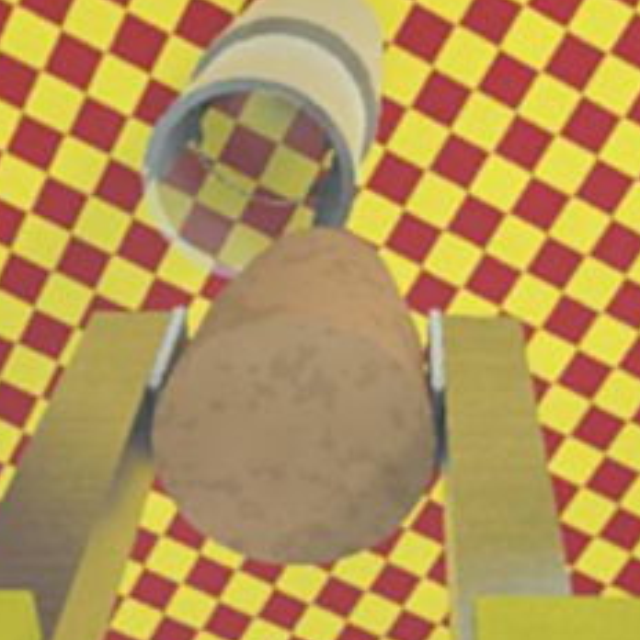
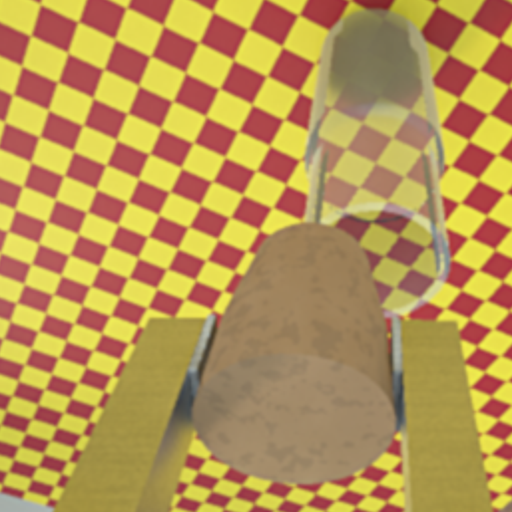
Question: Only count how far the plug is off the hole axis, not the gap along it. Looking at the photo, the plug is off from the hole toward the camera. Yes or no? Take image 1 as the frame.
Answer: No

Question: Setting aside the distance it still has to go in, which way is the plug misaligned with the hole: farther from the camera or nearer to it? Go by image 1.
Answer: Farther

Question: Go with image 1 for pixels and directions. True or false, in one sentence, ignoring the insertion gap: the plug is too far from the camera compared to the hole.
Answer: True, it is too far from the camera.

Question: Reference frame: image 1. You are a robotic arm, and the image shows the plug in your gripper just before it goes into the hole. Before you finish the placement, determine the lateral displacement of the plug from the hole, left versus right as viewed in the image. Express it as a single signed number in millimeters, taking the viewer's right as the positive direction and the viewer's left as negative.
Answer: +16.7 mm
